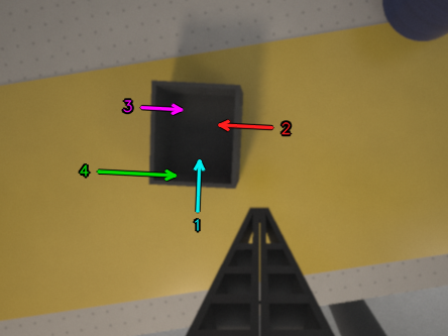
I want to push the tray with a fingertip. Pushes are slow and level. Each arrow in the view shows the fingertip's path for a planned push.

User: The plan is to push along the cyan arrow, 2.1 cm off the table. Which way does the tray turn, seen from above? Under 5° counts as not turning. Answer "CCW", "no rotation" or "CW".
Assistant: no rotation
